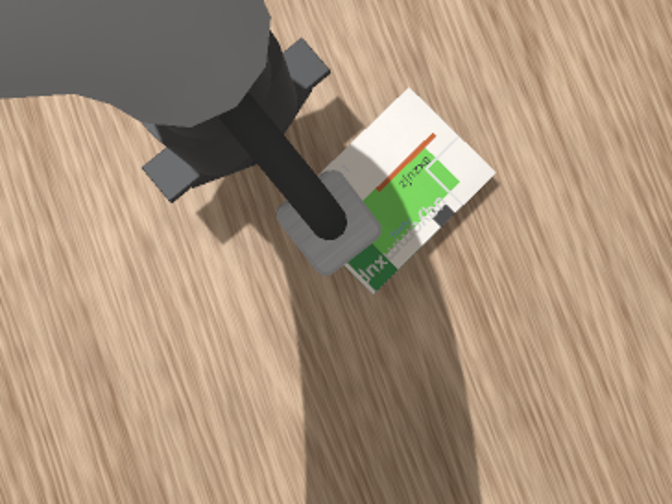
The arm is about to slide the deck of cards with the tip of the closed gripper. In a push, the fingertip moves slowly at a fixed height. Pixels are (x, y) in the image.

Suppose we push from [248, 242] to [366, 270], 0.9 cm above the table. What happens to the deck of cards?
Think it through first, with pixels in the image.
In the image, it goes mostly right.
The center of mass is at [390, 192].
The push's line passes below the center of mass.
Pushing right, below the center of mass, turns it counterclockwise.
Answer: It slides, and turns counterclockwise by about 20° (seen from above).
